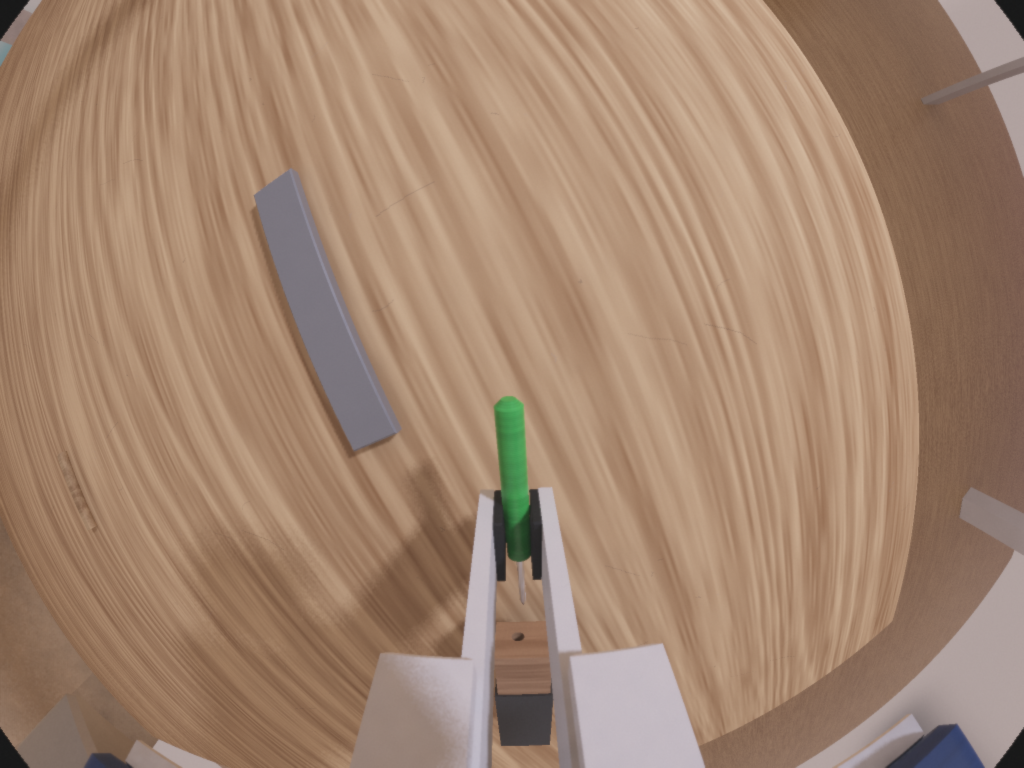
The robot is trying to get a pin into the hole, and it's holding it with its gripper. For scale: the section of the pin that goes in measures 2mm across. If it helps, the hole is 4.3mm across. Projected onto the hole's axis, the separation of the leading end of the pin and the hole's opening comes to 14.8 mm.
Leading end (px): [523, 604]
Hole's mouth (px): [518, 636]
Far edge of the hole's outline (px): [517, 632]
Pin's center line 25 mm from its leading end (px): [519, 549]
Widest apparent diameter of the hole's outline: 13 px
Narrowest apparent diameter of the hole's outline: 9 px
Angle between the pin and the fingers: 87 degrees
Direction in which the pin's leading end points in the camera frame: [0.06, 0.94, 0.34]
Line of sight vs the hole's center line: 43 degrees
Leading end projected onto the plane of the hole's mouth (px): [524, 635]
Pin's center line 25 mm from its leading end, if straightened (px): [521, 539]
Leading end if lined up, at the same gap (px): [516, 605]
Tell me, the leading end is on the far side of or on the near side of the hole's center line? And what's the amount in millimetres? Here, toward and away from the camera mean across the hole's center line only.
0.3 mm to the far side
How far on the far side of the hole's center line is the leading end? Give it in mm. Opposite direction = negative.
+0.3
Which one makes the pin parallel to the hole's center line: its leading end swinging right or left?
Left
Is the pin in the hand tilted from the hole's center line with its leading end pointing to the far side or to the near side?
Far side
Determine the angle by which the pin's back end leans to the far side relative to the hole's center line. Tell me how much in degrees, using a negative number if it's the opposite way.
-10
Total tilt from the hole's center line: 10 degrees
